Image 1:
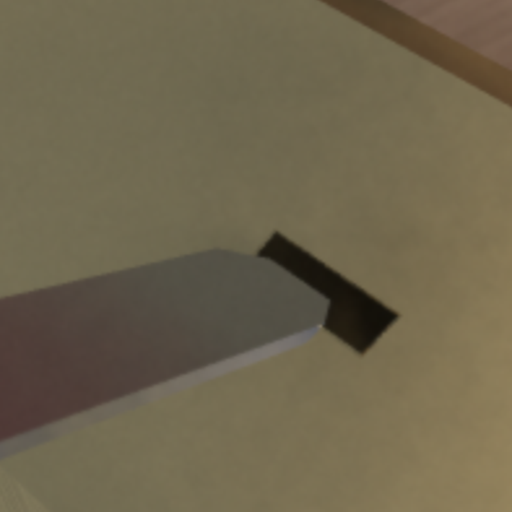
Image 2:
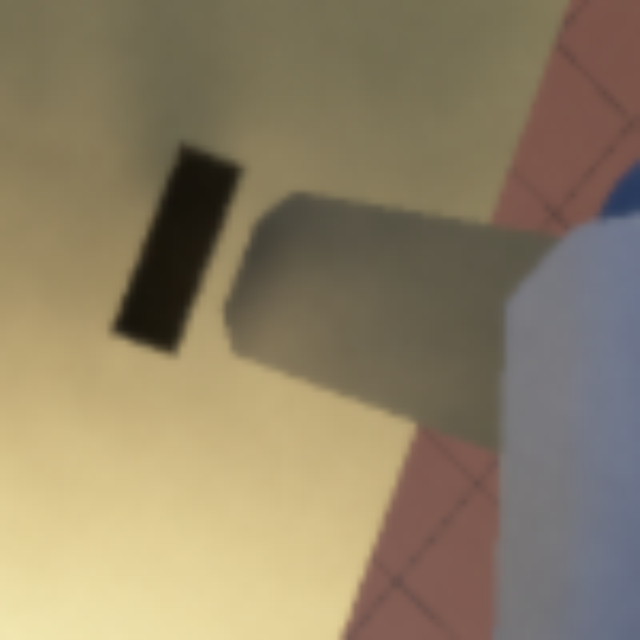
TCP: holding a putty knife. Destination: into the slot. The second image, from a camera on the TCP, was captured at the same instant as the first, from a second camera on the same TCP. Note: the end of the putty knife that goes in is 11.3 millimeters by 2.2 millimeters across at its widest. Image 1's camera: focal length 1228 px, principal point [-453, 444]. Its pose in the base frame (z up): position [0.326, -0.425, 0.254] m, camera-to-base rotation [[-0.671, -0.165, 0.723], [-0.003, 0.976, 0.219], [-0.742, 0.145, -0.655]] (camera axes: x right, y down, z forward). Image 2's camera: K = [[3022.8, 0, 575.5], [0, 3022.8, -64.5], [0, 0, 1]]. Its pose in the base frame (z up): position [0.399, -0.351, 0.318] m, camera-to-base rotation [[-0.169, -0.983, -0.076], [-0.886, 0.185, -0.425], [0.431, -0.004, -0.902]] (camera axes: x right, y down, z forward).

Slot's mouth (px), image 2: [179, 248]
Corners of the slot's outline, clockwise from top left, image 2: [184, 144], [243, 167], [174, 353], [113, 331]
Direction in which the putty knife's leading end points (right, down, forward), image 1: [0.77, -0.20, 0.61]
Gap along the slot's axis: 10 mm
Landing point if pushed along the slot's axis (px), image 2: [200, 256]
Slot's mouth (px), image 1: [316, 292]
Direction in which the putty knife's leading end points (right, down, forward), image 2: [-0.37, 0.03, 0.93]
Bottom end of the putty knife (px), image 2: [246, 269]
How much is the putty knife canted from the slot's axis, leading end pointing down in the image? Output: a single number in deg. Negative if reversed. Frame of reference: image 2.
0
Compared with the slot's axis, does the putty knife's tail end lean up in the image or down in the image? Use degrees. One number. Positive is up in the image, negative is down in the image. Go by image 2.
0
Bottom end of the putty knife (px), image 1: [295, 284]
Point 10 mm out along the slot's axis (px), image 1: [281, 299]
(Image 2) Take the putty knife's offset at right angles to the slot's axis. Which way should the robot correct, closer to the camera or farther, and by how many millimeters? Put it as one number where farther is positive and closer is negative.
-2 mm
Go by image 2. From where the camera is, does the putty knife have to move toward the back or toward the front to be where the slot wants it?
front
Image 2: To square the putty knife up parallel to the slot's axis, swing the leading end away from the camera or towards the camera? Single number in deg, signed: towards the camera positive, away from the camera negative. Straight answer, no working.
+4
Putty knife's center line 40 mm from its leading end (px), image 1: [85, 347]
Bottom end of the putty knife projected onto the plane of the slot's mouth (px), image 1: [328, 278]
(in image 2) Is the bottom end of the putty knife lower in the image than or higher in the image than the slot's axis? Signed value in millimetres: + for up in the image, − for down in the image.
0
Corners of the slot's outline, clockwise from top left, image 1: [274, 232], [397, 315], [360, 354], [241, 270]
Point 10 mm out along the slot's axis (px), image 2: [225, 262]
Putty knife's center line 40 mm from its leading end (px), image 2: [438, 321]
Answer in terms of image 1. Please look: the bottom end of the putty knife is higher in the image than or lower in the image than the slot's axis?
Higher
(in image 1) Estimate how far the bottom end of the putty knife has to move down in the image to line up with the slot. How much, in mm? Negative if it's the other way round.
+1
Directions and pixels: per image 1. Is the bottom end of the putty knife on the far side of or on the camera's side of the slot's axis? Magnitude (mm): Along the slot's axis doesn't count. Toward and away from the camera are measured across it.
Camera's side, 1 mm
